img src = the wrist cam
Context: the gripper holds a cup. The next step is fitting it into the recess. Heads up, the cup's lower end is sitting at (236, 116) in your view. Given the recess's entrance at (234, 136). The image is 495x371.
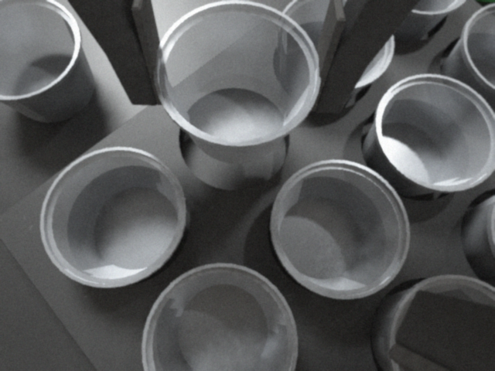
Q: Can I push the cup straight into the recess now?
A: Yes. It's lined up and straight, so push it straight in.
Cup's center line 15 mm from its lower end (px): (237, 93)
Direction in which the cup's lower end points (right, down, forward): [-0.04, 0.27, 0.96]
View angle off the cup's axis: 27°
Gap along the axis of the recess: 17 mm
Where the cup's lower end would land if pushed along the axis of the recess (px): (236, 136)
